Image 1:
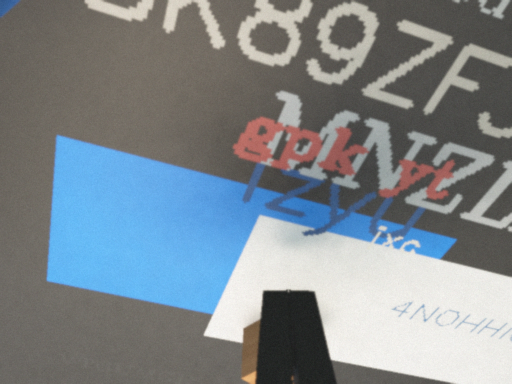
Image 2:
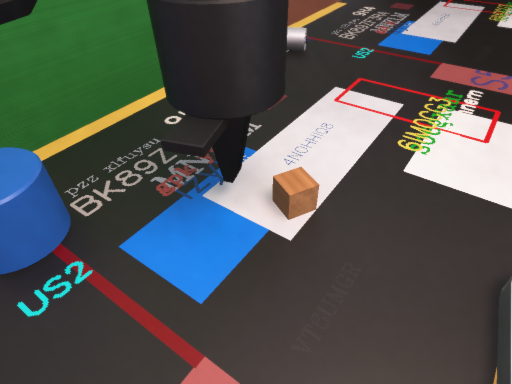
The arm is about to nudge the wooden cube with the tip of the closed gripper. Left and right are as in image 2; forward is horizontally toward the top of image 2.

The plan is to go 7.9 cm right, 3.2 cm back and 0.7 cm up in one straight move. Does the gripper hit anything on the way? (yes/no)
yes
